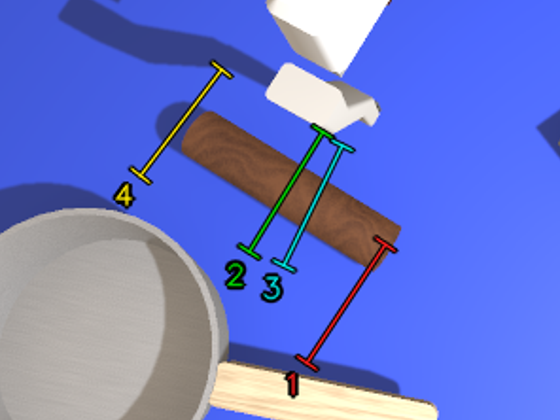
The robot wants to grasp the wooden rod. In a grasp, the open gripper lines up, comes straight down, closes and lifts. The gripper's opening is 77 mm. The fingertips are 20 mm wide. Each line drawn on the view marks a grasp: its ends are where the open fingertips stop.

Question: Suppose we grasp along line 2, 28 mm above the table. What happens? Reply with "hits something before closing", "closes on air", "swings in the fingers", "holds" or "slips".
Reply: slips
